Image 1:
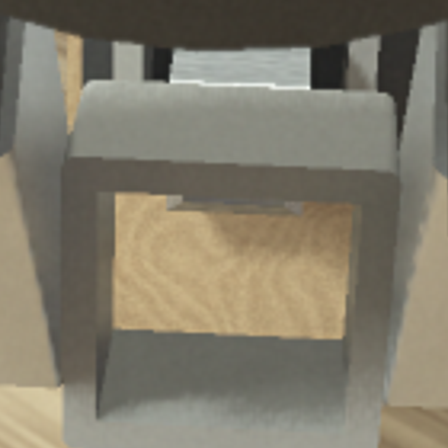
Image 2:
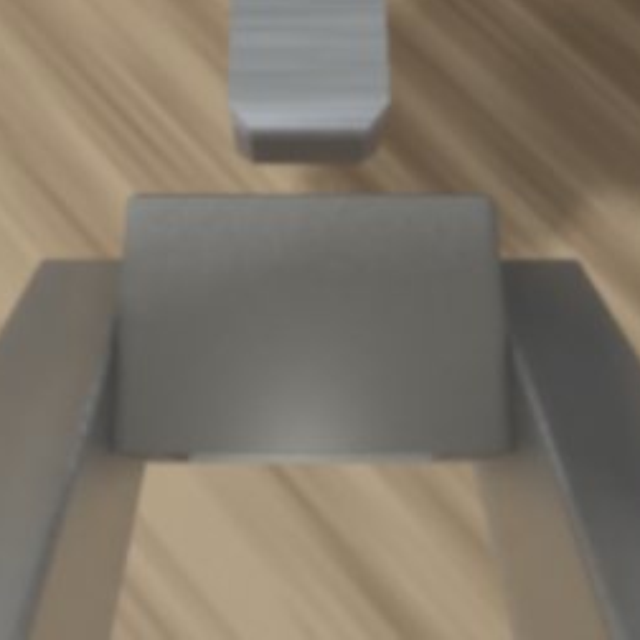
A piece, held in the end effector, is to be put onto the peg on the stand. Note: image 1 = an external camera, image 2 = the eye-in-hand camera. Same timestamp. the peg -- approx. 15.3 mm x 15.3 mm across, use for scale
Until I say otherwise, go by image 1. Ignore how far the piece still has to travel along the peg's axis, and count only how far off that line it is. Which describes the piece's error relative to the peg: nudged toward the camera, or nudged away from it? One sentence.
It's nudged away from the camera.

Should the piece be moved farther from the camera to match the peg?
No
